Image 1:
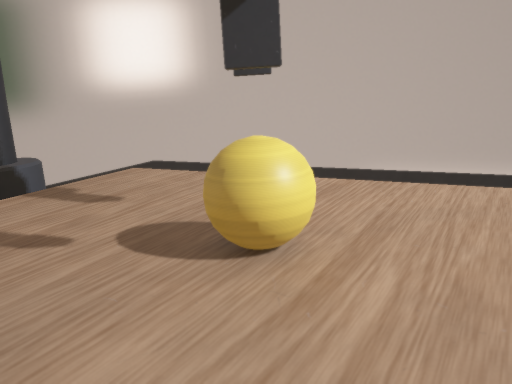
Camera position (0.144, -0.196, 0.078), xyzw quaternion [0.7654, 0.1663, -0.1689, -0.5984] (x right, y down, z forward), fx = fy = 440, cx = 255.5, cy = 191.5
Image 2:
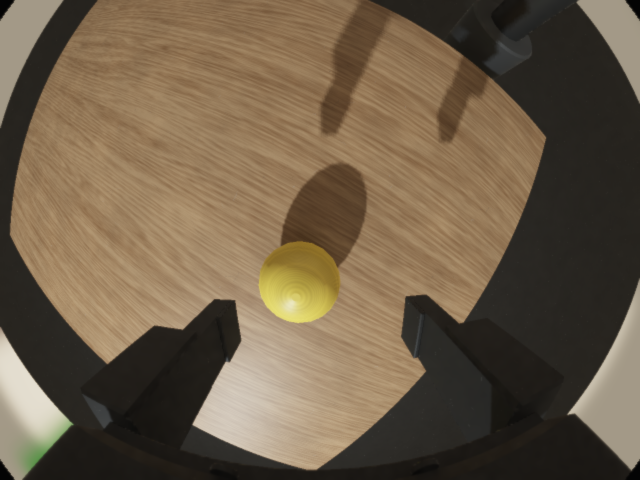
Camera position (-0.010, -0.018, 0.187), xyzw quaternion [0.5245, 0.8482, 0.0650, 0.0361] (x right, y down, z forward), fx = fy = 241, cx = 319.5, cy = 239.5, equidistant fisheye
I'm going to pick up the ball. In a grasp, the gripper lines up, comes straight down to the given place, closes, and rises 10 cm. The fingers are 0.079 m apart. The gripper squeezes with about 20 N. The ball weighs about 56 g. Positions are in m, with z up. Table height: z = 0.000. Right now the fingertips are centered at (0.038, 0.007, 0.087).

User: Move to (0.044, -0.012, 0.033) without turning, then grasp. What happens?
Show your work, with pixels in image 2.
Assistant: Open fingertips: (235, 280) and (350, 279)
Their height above the table: 0.033 m
Way in: clear.
The fingers overlap it by 0.023 m from their tips.
Width at the pads: 0.055 m
Once gripped, the pads press on it about 10° from head-on.
Weight: about 56 g
Center of mass: (299, 282), 0.003 m horizontally from the middle of where it's gripped
The pads can hold that.
Answer: It's held firmly, and lifts cleanly.

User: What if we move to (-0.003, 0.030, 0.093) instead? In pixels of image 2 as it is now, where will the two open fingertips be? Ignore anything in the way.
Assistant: (320, 273) and (483, 264)

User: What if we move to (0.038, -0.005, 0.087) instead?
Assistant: (217, 309) and (383, 308)
